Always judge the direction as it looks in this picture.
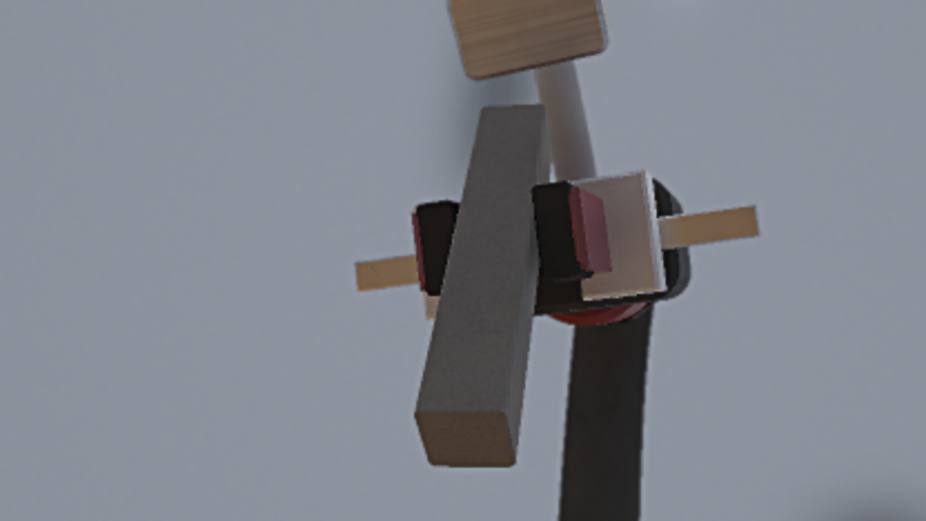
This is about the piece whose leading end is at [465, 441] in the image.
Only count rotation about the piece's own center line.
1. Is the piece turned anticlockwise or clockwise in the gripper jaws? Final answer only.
clockwise
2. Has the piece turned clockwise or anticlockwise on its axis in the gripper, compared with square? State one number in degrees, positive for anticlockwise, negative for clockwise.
-9
